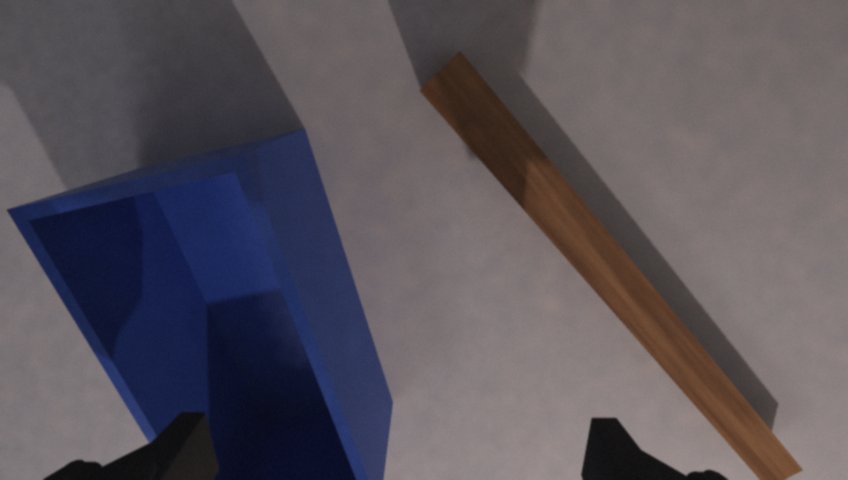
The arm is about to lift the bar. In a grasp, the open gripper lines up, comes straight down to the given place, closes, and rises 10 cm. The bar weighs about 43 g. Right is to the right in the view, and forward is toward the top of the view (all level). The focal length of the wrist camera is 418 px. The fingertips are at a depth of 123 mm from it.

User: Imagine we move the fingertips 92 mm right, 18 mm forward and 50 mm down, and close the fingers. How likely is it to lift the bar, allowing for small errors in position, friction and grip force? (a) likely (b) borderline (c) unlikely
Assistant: a

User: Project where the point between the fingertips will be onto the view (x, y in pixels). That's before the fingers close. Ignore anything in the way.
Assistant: (644, 307)

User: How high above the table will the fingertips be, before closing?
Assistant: 14 mm

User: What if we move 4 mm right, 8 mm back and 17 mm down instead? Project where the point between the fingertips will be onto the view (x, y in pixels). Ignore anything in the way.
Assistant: (415, 422)

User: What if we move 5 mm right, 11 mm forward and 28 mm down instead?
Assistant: (417, 355)
